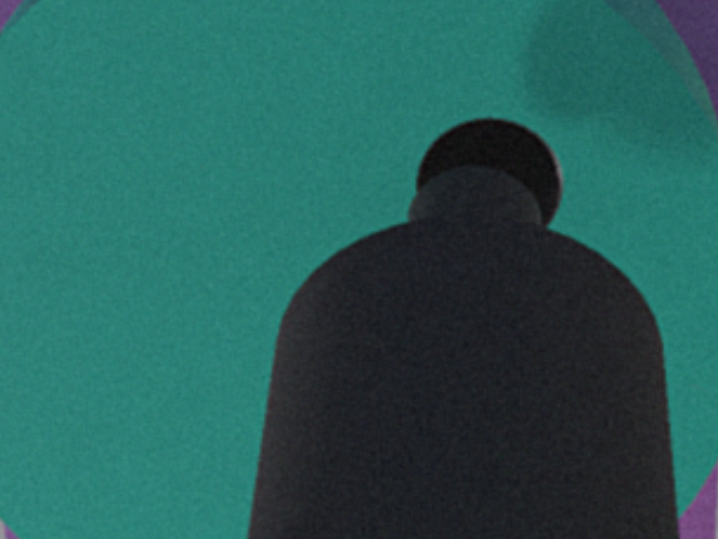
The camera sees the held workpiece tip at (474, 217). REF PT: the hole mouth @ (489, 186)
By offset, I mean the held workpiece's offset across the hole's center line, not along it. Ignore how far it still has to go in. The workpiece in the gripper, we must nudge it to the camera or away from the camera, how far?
Away from the camera, 2.8 mm.
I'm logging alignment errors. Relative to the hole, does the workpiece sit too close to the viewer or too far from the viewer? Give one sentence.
It sits too close to the viewer.
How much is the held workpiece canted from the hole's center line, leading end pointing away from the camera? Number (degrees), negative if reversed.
-14
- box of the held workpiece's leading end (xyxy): [411, 167, 537, 266]
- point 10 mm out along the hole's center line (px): (490, 236)
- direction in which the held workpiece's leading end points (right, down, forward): [0.00, -0.65, 0.76]
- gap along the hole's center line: 12.7 mm
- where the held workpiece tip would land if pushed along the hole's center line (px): (474, 156)
